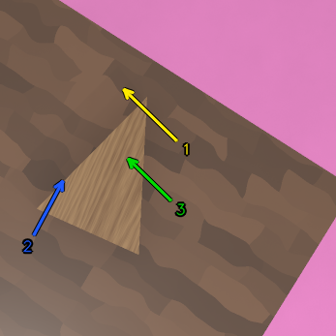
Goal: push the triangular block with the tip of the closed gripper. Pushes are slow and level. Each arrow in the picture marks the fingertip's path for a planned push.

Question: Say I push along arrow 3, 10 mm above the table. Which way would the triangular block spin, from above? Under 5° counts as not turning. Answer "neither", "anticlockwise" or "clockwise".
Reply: anticlockwise
